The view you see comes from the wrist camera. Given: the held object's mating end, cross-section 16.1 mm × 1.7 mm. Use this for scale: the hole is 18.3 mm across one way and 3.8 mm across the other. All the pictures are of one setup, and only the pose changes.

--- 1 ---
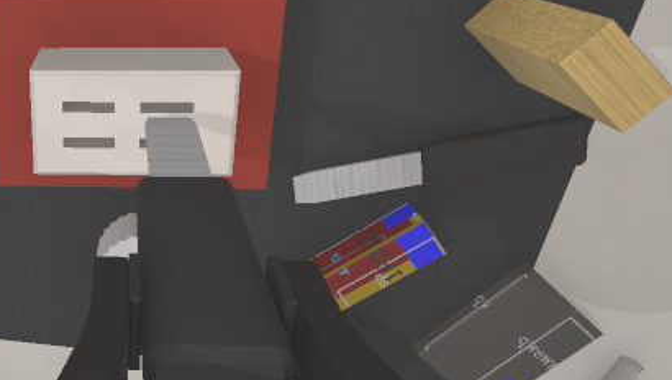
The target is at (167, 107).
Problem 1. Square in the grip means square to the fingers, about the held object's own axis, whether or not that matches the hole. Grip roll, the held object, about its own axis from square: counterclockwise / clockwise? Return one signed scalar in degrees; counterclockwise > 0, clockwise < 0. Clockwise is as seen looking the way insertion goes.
0

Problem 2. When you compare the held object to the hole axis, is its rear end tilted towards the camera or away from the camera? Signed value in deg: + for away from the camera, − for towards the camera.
0
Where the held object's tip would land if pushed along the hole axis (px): (167, 107)

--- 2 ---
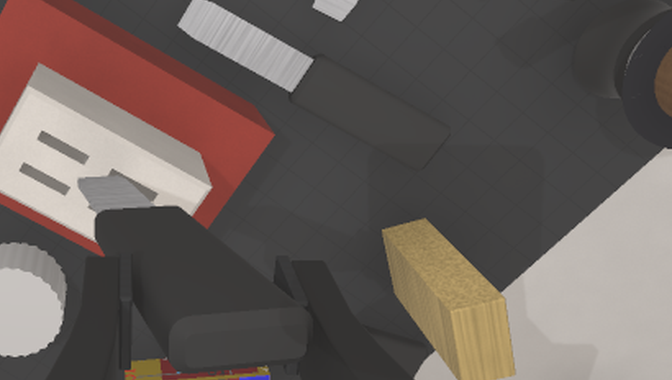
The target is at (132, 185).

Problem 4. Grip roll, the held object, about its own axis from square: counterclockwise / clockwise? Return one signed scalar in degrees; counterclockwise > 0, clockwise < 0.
1

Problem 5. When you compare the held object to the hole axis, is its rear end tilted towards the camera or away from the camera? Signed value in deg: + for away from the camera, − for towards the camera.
-10
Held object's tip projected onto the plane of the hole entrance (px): (97, 174)
